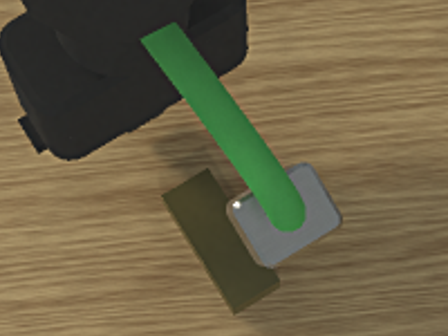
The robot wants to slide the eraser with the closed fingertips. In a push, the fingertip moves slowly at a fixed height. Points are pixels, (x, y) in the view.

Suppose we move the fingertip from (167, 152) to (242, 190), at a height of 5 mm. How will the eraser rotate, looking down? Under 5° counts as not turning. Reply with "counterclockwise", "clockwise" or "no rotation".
clockwise
